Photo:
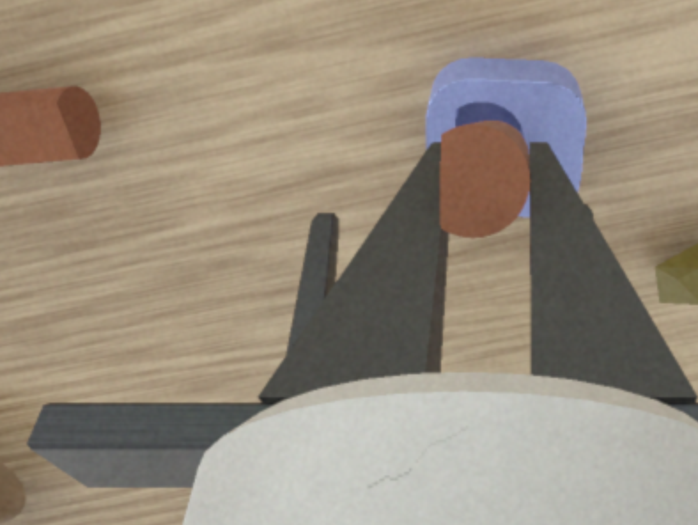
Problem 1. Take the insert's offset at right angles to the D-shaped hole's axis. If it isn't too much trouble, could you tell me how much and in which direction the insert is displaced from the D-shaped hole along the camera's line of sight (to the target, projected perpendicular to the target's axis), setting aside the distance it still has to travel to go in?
3 mm away from the camera

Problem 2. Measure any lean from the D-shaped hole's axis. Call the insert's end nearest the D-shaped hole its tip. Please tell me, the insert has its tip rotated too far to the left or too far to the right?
Too far to the right.

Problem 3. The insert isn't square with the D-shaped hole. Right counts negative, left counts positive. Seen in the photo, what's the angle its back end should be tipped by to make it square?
-3°

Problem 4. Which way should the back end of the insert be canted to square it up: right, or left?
It should be canted right.

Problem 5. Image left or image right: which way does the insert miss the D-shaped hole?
Image right

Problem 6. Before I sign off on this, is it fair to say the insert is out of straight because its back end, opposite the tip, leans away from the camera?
No

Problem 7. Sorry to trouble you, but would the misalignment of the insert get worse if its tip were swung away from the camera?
Yes

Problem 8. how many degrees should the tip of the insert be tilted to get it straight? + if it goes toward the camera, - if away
+25°

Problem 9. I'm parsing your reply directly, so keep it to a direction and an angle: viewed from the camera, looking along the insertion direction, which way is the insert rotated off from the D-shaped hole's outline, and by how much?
counterclockwise 3°

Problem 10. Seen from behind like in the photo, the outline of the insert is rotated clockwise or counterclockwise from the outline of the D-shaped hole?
counterclockwise
